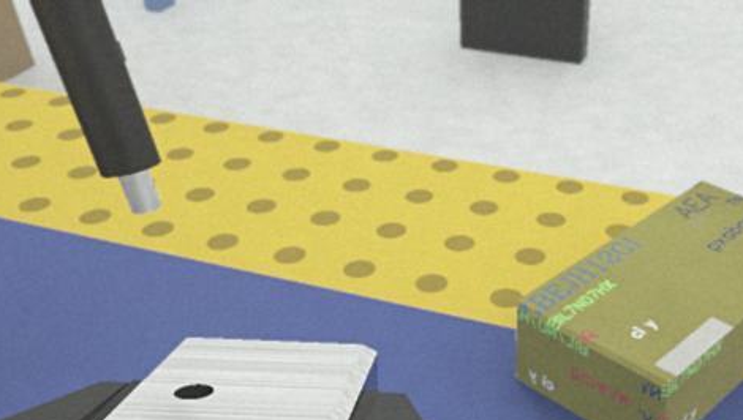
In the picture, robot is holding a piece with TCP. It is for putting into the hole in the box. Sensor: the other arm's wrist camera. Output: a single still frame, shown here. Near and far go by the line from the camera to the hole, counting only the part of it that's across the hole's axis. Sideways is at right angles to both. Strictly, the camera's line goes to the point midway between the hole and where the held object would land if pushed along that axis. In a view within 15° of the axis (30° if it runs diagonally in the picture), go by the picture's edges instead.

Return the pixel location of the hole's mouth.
x=194, y=391

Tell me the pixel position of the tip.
x=147, y=209

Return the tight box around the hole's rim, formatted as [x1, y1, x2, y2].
[173, 384, 214, 399]

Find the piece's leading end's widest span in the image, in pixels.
31

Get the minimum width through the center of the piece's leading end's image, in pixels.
7

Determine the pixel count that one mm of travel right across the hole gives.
9.4

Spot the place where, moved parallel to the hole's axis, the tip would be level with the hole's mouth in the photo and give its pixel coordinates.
x=162, y=321

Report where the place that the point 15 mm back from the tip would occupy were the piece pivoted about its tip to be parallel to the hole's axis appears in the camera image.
x=131, y=88

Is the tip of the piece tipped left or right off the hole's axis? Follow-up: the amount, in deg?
13 deg right

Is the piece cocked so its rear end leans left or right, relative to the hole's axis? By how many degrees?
13 deg left

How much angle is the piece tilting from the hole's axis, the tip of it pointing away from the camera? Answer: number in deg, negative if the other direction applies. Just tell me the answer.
1

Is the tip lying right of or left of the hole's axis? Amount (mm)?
3 mm left

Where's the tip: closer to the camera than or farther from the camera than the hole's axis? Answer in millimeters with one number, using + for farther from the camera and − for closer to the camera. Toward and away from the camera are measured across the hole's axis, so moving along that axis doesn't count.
25

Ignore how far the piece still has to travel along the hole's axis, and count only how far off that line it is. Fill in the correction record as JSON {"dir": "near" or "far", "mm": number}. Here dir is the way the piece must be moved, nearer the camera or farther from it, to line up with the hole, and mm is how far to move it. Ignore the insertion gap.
{"dir": "near", "mm": 25}

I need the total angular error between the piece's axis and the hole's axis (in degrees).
13

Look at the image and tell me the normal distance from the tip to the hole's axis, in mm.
25
